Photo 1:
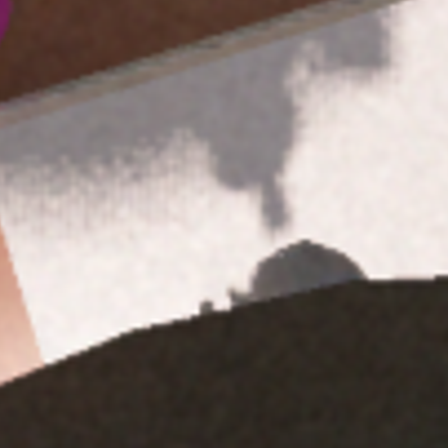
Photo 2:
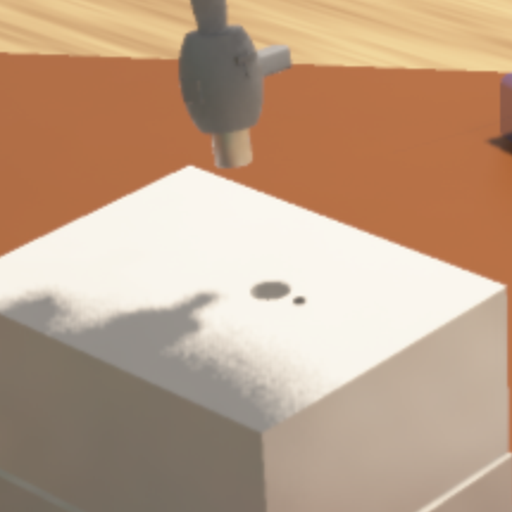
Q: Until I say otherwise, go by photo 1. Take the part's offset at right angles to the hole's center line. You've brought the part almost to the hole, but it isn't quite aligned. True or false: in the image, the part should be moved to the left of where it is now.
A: False

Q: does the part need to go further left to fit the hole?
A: no

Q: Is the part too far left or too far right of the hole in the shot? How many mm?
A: Left, 1.5 mm

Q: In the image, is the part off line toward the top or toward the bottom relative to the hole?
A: Toward the top

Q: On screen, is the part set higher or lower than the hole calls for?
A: higher

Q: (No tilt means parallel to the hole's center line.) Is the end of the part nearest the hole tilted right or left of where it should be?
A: left

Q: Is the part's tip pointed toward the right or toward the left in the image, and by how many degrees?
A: Toward the left, 13°
